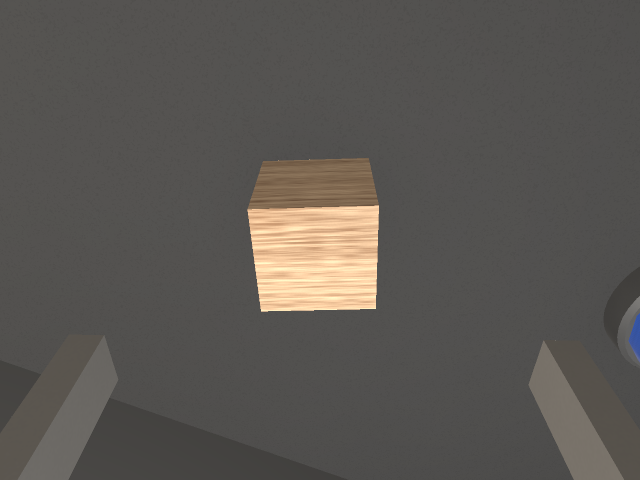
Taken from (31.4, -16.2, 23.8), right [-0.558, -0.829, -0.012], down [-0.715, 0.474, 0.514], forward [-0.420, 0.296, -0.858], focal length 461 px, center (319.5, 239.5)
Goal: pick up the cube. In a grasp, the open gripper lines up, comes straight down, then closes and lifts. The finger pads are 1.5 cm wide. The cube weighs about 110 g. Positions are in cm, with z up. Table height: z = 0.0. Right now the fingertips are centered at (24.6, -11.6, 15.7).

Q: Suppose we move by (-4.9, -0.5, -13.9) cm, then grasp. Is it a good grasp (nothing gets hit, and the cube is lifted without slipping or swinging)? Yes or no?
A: No

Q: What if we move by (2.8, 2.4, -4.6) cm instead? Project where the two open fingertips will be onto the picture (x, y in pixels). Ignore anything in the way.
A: (50, 230) and (374, 233)

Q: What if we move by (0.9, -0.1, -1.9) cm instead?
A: (117, 285) and (498, 289)

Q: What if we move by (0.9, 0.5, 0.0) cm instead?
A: (70, 342) and (502, 348)
